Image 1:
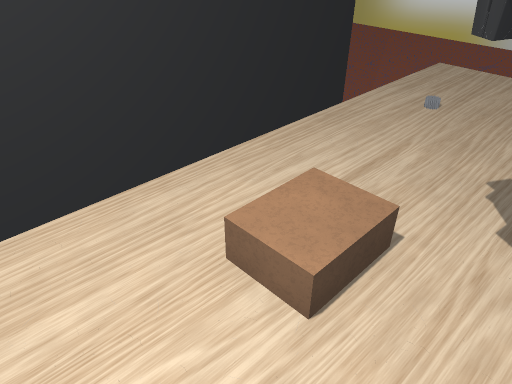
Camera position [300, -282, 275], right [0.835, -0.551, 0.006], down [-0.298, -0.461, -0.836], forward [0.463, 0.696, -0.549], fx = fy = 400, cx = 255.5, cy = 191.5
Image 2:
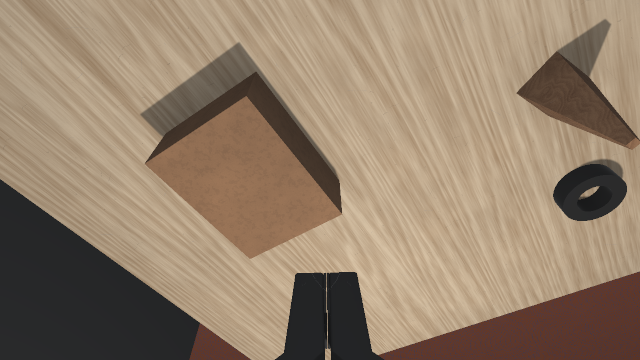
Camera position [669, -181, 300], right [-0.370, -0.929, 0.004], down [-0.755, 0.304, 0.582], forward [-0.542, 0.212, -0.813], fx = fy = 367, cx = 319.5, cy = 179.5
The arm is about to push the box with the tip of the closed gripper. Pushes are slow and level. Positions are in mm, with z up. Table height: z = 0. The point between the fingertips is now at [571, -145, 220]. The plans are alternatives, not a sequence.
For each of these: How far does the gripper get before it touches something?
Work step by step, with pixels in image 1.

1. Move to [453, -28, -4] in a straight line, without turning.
Path of the gripper's tip: [496, 35] to [242, 262]
Height above the table: 220 mm to -4 mm
After 209 mm, a finger hits the box at [275, 225].
Answer: About 209 mm

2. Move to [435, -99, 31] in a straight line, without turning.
Path of the gripper's tip: [496, 35] to [270, 290]
Height above the table: 220 mm to 31 mm
After 212 mm, a finger hits the box at [288, 259].
Answer: About 212 mm
